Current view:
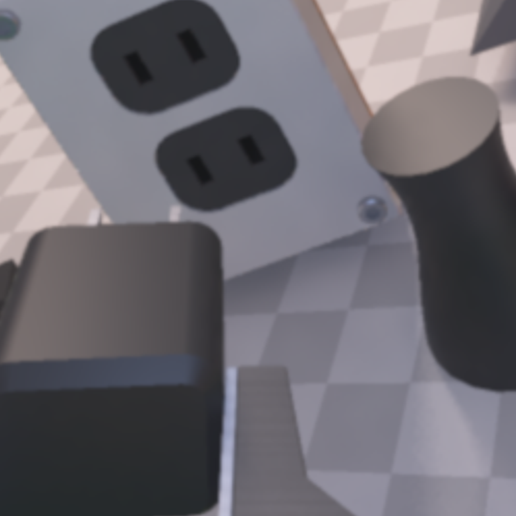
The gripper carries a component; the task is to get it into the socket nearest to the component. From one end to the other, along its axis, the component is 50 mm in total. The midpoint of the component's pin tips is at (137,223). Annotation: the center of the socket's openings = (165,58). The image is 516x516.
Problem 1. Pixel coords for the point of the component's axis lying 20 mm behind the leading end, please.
(125,297)
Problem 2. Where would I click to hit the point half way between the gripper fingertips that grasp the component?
(111,411)
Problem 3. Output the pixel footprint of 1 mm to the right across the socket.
4.7
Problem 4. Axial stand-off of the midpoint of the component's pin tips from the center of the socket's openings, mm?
51 mm
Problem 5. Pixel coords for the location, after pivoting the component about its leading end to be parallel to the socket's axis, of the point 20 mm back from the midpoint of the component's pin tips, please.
(119,318)
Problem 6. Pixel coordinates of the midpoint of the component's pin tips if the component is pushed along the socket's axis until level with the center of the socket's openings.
(168,61)
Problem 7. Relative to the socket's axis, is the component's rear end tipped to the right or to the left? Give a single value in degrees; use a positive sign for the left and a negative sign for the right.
-1
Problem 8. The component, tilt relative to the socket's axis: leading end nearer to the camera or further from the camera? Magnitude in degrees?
11 degrees further
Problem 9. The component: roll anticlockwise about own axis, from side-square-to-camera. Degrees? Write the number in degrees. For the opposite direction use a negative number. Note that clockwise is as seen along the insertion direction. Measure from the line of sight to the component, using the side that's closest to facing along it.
+10
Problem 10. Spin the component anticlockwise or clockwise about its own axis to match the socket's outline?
Anticlockwise
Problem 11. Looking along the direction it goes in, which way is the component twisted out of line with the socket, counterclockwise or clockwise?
It's twisted 25° clockwise out of line.
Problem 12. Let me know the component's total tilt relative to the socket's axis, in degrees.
11
